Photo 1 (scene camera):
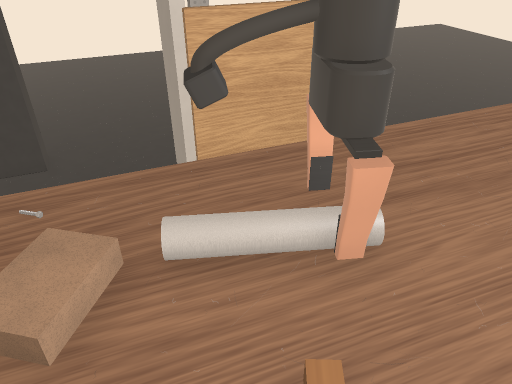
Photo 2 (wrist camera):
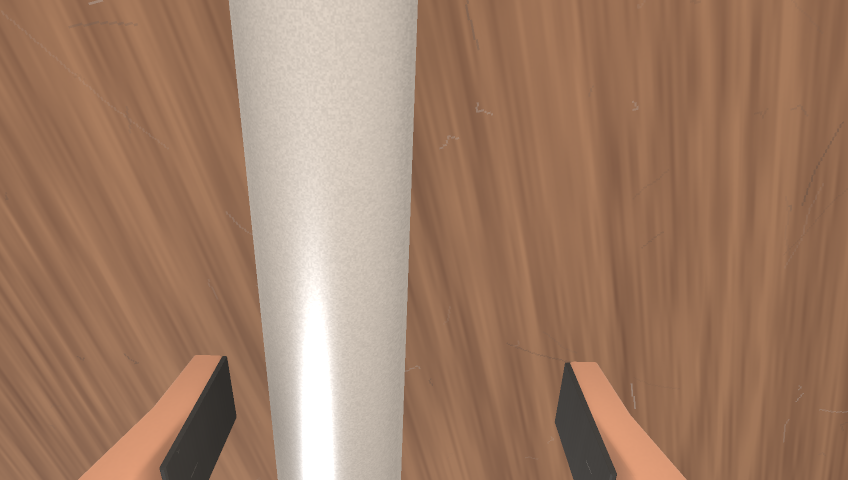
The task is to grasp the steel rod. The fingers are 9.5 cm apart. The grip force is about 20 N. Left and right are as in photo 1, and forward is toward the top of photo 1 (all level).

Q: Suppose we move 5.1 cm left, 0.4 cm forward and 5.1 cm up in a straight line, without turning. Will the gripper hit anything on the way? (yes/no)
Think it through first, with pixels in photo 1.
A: Path of the gripper's tip: [331, 217] to [278, 168]
Height above the table: 1.7 cm to 6.8 cm
Nothing is in the way.
Answer: no
